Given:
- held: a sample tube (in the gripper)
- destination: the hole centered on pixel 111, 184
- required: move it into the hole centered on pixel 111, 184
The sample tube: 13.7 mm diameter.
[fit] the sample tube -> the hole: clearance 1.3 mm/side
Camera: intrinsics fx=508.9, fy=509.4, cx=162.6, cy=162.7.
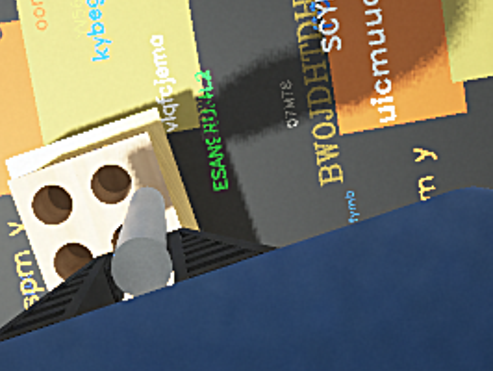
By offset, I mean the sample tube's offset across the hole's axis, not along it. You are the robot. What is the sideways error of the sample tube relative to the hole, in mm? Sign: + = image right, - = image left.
+14.2 mm
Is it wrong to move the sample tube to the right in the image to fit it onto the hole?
Yes
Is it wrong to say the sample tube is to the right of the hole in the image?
No
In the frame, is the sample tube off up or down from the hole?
down
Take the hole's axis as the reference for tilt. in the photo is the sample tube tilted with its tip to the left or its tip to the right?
right
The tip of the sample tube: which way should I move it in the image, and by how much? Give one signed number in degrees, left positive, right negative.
2.4°
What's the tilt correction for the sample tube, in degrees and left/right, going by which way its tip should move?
2.4° left
